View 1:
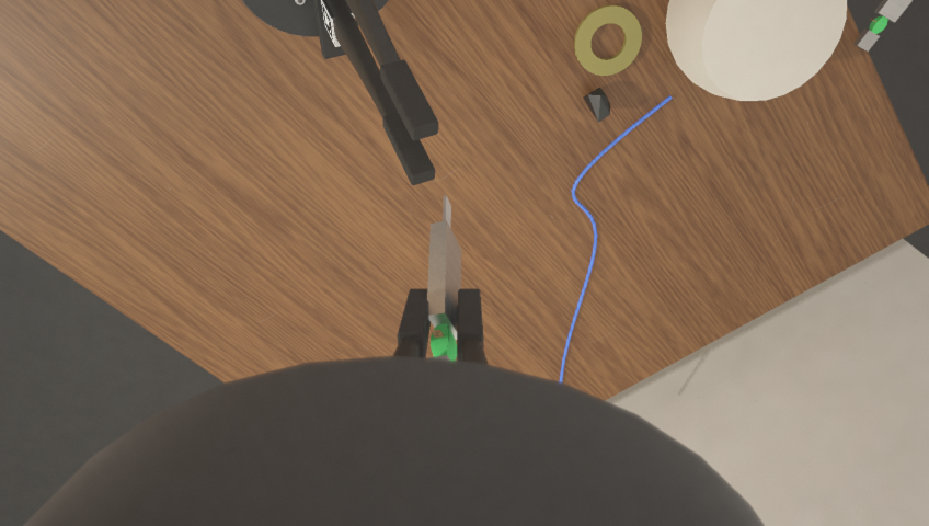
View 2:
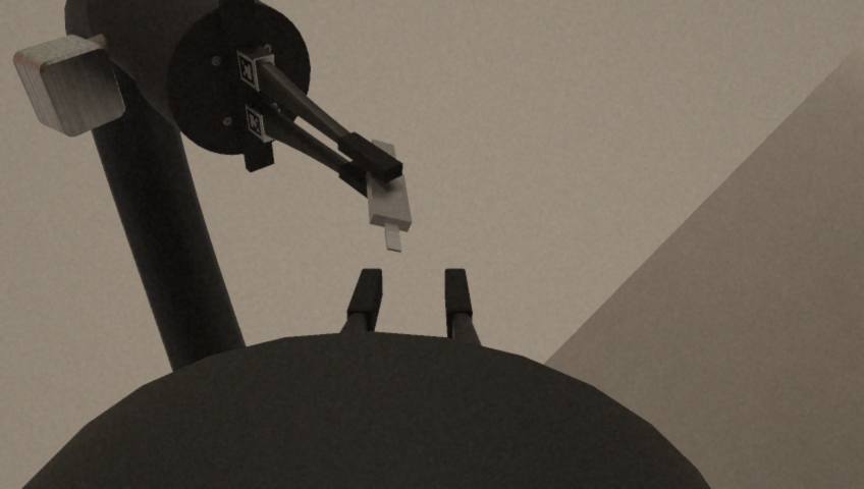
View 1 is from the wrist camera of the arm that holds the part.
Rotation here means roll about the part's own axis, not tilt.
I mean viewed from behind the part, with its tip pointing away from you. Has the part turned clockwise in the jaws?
No

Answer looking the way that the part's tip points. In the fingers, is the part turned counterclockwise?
Yes

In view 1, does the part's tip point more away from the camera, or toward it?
Away

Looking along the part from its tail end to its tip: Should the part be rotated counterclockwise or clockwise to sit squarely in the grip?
Clockwise

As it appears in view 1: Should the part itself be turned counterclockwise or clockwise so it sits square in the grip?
Clockwise
